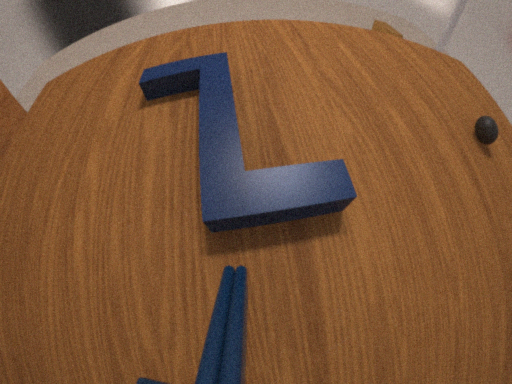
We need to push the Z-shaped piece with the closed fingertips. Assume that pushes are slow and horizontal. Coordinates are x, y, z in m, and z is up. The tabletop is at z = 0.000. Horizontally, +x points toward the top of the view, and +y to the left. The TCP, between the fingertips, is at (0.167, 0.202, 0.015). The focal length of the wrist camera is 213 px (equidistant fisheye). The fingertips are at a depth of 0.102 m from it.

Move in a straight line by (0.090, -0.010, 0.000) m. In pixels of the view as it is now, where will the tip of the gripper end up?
(255, 139)

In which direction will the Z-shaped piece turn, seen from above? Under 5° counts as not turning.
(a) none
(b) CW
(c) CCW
c

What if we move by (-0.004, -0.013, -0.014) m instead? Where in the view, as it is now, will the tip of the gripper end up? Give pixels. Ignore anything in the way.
(260, 290)

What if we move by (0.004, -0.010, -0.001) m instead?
(255, 277)
